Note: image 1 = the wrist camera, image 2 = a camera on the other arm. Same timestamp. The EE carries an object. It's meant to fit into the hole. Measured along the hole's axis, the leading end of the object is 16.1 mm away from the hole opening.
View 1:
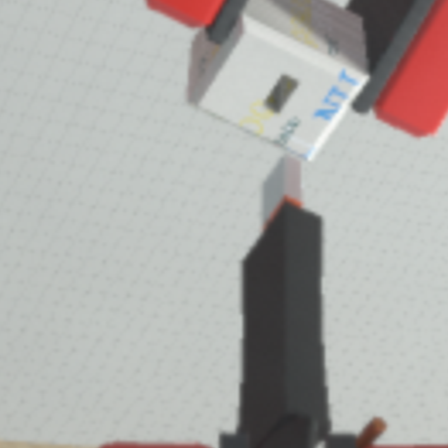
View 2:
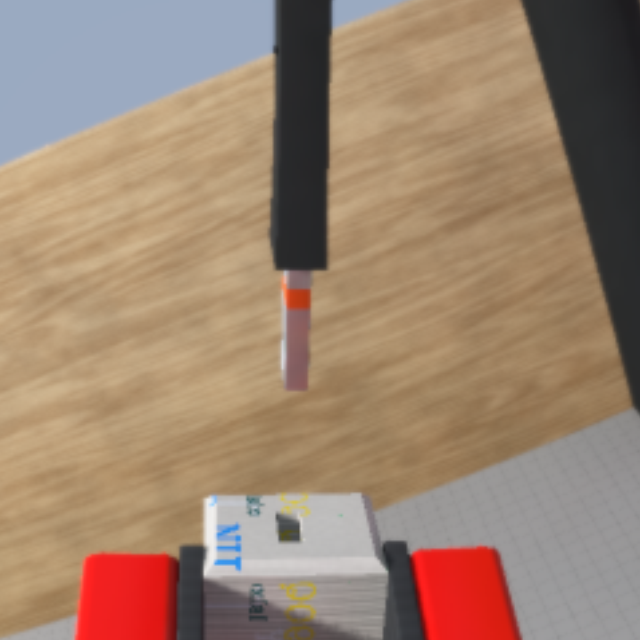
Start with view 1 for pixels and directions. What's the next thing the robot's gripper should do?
It's lined up and straight, so guide it straight in.
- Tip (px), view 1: (281, 172)
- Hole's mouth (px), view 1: (280, 94)
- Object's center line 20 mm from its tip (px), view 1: (281, 289)
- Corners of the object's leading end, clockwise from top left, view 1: (284, 151), (301, 159), (278, 192), (261, 184)
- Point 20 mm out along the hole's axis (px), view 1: (282, 192)
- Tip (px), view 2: (294, 379)
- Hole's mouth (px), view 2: (289, 527)
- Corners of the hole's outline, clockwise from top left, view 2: (275, 513), (299, 512), (303, 542), (278, 542)
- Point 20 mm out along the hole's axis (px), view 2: (294, 340)
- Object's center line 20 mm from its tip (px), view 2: (299, 166)
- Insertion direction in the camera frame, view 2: [0.01, 0.95, 0.32]
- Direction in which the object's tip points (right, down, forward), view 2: [0.00, 0.95, 0.31]
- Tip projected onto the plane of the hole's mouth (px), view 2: (289, 527)
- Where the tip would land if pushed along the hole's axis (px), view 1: (280, 94)
